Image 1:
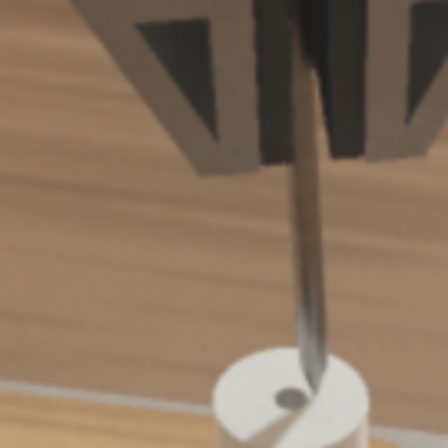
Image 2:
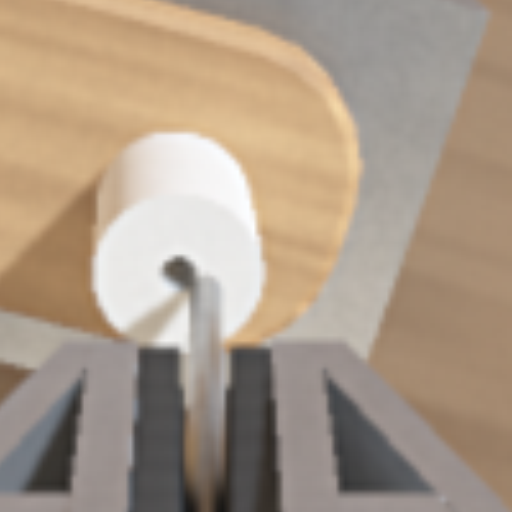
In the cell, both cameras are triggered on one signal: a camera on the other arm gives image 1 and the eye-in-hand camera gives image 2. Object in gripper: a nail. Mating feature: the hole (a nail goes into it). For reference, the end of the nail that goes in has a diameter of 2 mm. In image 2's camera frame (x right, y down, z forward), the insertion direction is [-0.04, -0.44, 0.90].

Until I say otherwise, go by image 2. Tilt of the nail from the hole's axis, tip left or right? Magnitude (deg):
Right, 3°
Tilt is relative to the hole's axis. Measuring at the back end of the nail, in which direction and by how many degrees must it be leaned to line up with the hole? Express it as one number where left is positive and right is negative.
-3°
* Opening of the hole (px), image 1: (290, 398)
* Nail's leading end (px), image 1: (315, 394)
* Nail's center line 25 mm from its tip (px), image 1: (298, 93)
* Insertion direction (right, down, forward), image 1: [-0.07, 0.71, 0.70]
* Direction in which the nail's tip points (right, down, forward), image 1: [-0.02, 0.70, 0.72]
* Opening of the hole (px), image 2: (178, 274)
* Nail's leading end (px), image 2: (206, 274)
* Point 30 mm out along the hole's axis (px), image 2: (197, 499)
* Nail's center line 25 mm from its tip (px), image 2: (205, 459)
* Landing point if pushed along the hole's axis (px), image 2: (206, 273)
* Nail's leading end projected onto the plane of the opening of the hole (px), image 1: (315, 396)
